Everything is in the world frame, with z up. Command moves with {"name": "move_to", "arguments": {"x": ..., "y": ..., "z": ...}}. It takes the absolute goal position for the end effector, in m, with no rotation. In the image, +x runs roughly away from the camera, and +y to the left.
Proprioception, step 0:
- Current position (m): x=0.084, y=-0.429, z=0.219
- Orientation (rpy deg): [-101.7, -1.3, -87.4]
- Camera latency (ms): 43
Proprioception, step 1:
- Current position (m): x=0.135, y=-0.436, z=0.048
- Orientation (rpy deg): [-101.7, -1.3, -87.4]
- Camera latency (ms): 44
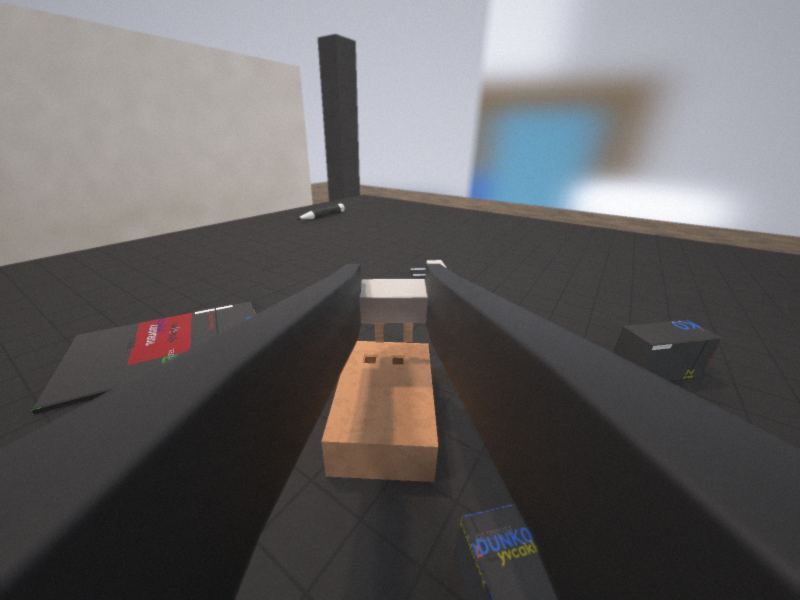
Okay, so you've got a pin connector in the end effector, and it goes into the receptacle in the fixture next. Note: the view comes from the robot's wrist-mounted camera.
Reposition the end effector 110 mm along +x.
{"name": "move_to", "arguments": {"x": 0.245, "y": -0.436, "z": 0.048}}
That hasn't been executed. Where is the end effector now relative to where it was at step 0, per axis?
x=0.051, y=-0.007, z=-0.171
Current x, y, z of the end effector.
x=0.135, y=-0.436, z=0.048
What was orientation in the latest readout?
[-101.7, -1.3, -87.4]
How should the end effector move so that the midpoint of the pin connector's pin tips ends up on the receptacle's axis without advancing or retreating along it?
{"name": "move_to", "arguments": {"x": 0.132, "y": -0.432, "z": 0.048}}
